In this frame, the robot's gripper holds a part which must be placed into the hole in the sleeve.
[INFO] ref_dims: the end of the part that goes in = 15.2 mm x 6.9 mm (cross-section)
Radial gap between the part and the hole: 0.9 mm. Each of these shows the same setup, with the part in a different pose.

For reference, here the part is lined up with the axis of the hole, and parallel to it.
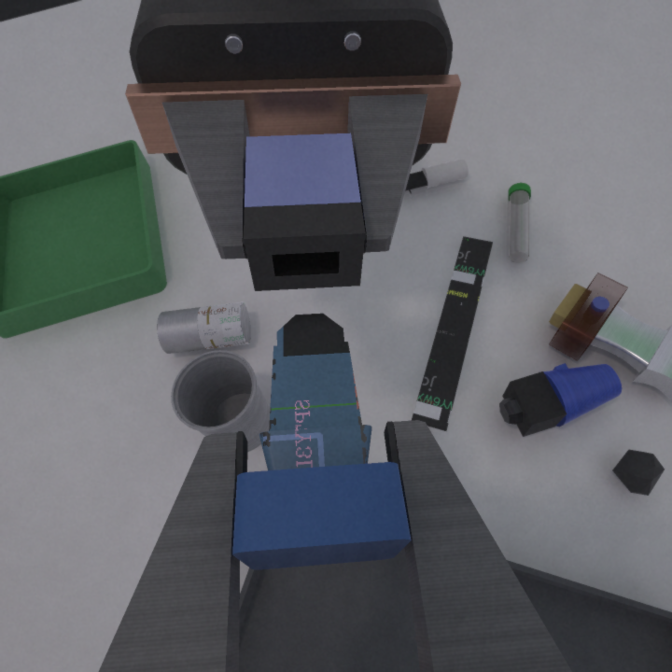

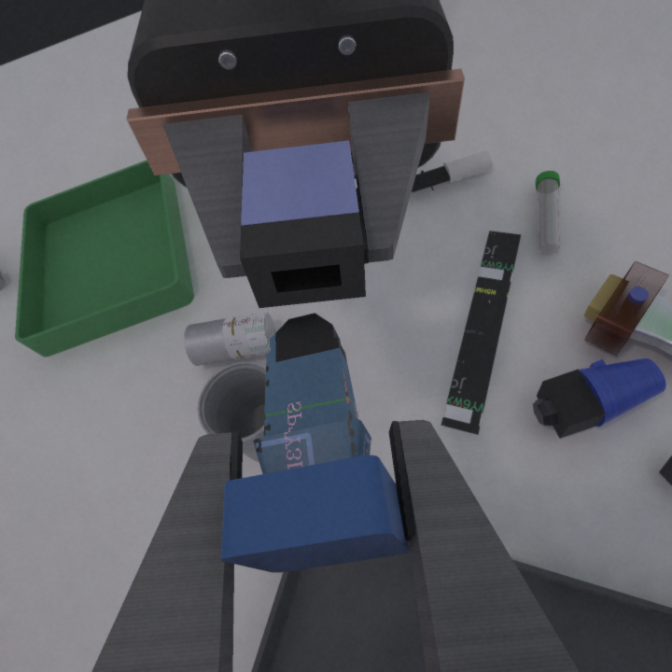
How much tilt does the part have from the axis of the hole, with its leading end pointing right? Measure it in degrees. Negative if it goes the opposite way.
-2
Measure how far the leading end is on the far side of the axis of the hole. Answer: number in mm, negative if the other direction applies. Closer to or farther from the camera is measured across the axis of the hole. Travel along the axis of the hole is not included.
0.8
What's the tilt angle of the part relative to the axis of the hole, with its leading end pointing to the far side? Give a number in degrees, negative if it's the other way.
1
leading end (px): (303, 319)
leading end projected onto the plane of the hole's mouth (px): (301, 281)

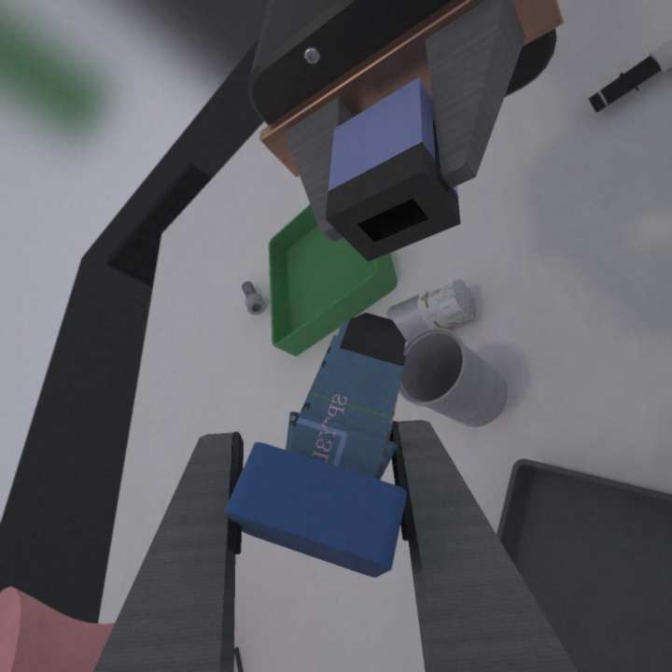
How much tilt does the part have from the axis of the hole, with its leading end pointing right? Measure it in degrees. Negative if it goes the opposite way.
14
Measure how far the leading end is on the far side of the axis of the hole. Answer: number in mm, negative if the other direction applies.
2.3
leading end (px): (378, 319)
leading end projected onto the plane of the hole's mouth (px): (380, 227)

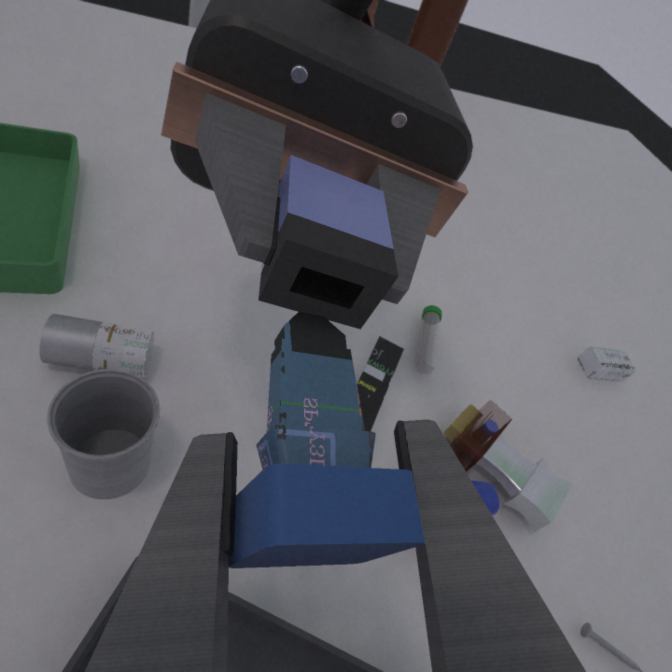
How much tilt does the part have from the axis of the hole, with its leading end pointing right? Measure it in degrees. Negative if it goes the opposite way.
-3
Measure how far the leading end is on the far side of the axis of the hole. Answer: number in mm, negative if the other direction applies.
1.4
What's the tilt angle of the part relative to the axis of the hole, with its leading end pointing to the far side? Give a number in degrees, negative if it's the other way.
-10
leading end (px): (309, 317)
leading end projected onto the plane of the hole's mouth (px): (309, 293)
